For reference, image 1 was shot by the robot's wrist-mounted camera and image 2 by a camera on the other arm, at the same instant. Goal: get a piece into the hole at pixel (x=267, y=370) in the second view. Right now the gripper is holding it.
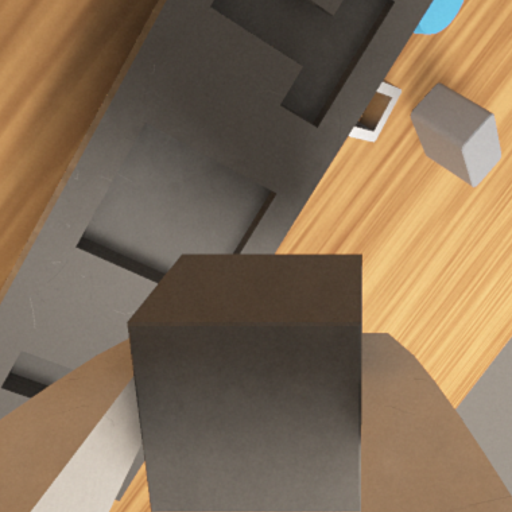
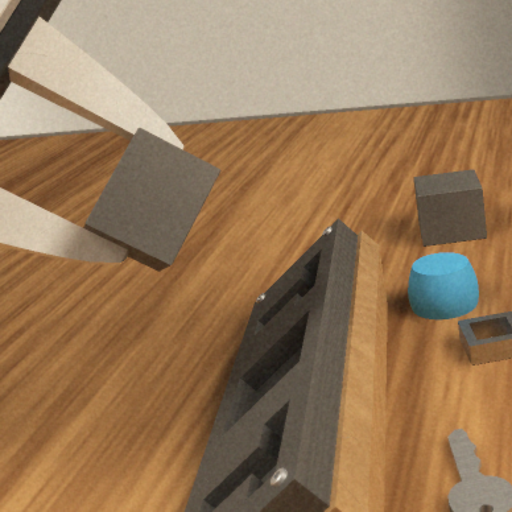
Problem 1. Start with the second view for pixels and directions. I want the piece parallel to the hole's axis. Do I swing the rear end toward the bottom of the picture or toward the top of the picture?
up

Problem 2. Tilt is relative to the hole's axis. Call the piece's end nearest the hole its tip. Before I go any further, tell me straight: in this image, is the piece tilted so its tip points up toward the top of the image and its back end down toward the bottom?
Yes

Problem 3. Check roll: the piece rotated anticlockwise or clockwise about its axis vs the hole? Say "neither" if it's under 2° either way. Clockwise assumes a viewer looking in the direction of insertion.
anticlockwise

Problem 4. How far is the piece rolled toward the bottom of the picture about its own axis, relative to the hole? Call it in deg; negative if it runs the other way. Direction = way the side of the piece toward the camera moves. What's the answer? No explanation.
-33.1

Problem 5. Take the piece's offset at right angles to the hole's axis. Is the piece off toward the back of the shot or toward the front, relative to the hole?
Toward the front

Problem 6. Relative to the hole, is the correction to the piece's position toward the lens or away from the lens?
Away from the lens

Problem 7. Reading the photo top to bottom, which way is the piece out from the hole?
Toward the top

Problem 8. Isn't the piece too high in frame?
Yes
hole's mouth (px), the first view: [178, 219]
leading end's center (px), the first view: [276, 334]
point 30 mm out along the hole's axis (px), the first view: [170, 270]
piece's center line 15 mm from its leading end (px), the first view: [262, 380]
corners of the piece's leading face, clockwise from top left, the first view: [182, 253], [362, 253], [362, 408], [196, 408]
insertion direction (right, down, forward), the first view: [-0.23, -0.33, 0.92]
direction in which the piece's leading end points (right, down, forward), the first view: [0.00, -0.29, 0.96]
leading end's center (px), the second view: [189, 222]
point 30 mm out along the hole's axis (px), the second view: [193, 310]
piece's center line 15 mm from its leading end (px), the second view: [143, 199]
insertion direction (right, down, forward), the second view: [0.72, 0.65, 0.24]
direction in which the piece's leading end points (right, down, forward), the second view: [0.84, 0.46, 0.27]
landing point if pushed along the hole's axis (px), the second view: [309, 323]
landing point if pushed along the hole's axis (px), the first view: [257, 237]

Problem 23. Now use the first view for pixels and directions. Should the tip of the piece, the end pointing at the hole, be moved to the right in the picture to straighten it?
No

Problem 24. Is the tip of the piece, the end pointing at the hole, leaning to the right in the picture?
Yes
